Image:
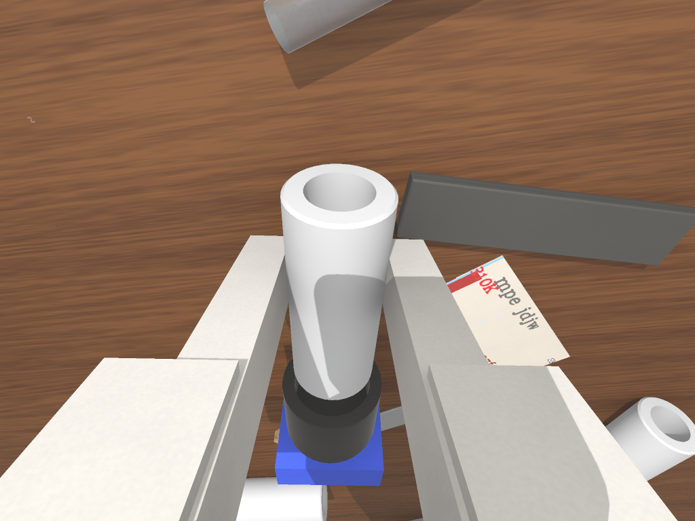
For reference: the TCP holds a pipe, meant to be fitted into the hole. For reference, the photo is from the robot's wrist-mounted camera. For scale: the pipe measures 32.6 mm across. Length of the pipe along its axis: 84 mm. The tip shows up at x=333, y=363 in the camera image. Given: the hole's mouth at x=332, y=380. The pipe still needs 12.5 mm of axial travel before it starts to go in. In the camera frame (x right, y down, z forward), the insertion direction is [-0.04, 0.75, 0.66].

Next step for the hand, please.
It's lined up and straight, so push it straight in.
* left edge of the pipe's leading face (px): x=293, y=362
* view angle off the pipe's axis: 34 degrees
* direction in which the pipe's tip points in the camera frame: [-0.04, 0.75, 0.66]
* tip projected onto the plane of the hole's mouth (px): x=332, y=380
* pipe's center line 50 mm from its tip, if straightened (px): x=336, y=277
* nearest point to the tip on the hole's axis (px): x=333, y=363
